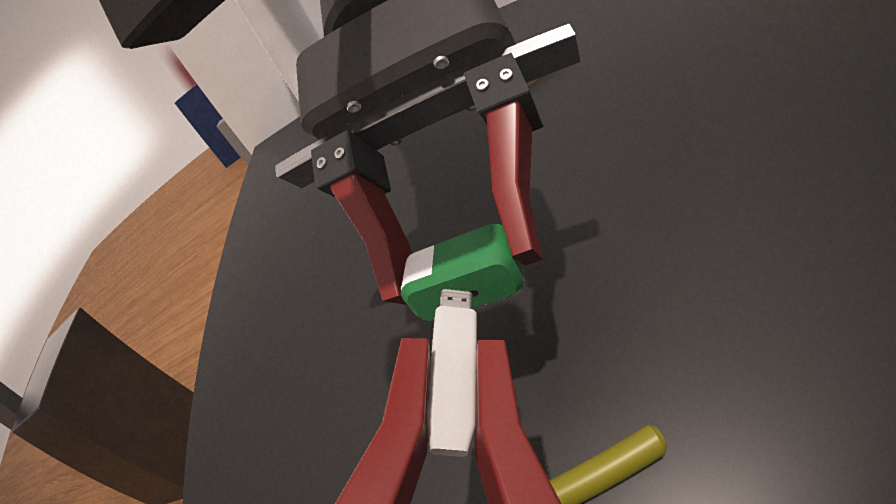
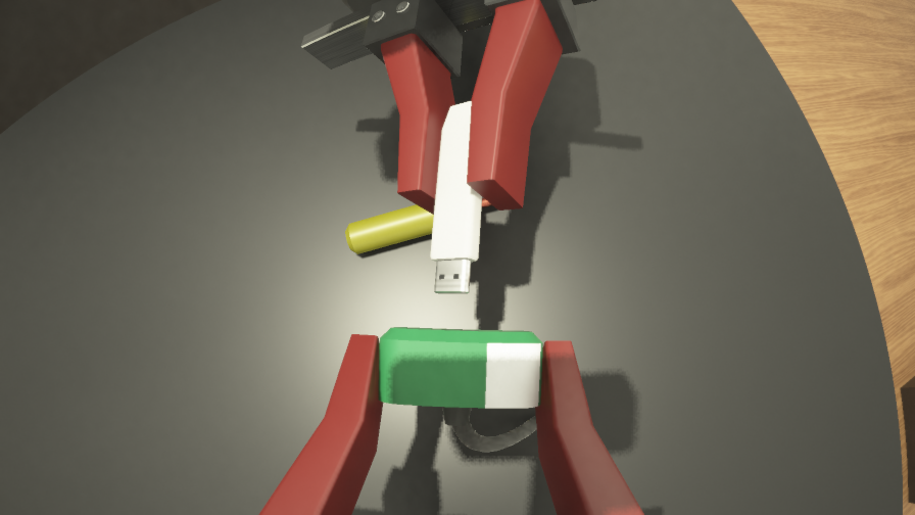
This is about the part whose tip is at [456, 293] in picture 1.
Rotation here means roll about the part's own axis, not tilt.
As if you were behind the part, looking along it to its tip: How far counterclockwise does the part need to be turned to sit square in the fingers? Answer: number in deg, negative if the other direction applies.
+6
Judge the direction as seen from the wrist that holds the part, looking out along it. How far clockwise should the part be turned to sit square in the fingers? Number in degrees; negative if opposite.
-6
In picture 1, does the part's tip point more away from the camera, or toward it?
Away
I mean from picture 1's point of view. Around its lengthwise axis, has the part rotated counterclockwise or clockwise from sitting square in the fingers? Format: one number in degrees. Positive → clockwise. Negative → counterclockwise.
+6
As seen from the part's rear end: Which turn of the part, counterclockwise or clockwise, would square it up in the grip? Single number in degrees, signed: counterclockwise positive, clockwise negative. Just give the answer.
+6
